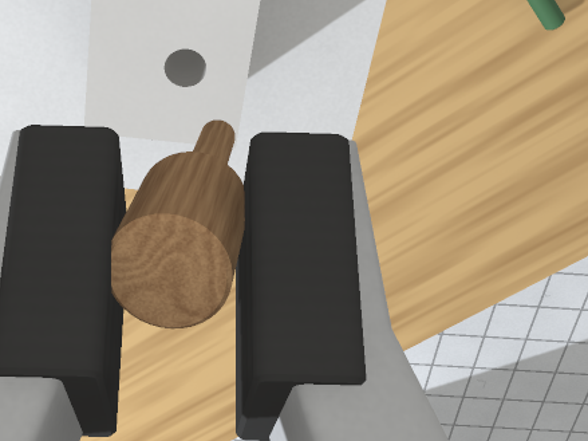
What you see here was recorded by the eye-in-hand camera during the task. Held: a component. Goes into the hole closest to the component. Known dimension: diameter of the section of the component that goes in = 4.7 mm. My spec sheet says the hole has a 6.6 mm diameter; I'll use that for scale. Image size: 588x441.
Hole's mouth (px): (185, 68)
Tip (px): (218, 136)
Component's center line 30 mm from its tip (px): (182, 232)
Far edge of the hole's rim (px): (185, 86)
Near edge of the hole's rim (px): (185, 48)
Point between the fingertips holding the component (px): (183, 187)
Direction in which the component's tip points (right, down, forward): [0.14, -0.37, 0.92]
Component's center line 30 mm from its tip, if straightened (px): (222, 277)
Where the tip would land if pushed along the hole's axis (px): (215, 67)
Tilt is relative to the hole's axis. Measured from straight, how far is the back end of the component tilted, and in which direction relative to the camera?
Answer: 11°, toward the camera
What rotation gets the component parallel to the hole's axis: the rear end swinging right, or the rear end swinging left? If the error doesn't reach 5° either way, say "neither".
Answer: Right
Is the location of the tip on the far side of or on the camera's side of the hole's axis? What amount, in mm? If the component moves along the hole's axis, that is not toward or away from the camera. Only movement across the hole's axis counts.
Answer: 0 mm
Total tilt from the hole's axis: 13°
